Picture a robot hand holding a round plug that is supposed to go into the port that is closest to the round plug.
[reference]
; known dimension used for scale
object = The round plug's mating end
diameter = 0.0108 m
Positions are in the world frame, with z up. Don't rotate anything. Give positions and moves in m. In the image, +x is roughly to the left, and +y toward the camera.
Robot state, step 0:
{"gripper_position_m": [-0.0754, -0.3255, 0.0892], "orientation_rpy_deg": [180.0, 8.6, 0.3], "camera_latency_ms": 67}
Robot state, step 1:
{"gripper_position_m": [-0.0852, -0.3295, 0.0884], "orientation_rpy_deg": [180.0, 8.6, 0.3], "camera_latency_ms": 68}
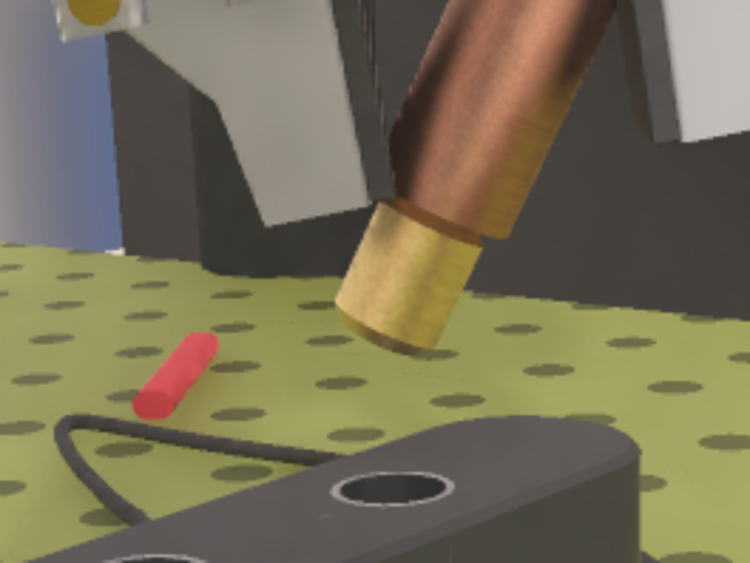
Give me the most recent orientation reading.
[180.0, 8.6, 0.3]

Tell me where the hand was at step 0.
[-0.0754, -0.3255, 0.0892]

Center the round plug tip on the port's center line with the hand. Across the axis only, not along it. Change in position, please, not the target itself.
[-0.0007, -0.0034, 0.0000]
